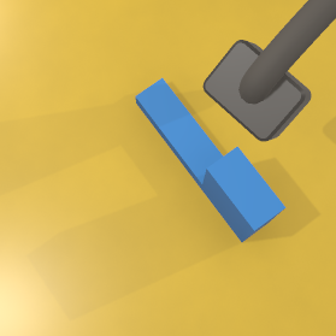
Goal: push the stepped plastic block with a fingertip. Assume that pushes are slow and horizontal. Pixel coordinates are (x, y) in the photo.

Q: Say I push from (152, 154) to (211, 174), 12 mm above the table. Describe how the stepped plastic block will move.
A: It slides, and turns clockwise by about 10° (seen from above).
